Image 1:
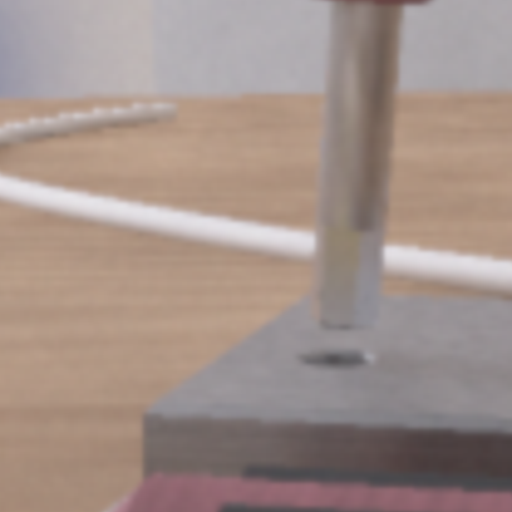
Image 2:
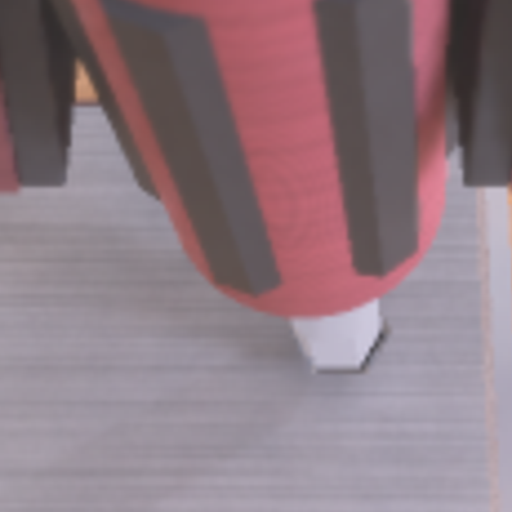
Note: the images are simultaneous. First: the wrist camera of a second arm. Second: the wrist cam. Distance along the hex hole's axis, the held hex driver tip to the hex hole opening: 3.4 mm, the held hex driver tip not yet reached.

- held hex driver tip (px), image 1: (343, 322)
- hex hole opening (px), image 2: (340, 331)
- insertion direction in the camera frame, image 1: [0.01, 1.00, 0.07]
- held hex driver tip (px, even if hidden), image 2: (337, 332)
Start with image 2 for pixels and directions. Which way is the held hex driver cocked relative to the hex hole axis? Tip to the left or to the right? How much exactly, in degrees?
right, 5°
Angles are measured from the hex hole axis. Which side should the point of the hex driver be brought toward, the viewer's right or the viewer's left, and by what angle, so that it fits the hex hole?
The viewer's left, 5°
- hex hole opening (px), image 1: (337, 358)
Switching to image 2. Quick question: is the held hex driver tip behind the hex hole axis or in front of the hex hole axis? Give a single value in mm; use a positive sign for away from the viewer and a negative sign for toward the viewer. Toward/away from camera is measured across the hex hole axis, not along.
-1.0
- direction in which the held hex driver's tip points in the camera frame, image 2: [0.09, 0.36, 0.93]
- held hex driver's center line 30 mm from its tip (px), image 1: (365, 23)
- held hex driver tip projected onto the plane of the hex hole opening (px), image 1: (343, 356)
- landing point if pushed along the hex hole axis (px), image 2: (336, 342)
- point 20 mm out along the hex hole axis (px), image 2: (350, 260)
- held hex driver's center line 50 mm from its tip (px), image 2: (287, 92)
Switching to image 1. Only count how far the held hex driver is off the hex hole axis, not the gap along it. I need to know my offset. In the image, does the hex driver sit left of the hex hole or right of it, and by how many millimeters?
Right of it, 0.6 mm
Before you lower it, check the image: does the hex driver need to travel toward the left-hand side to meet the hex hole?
Yes
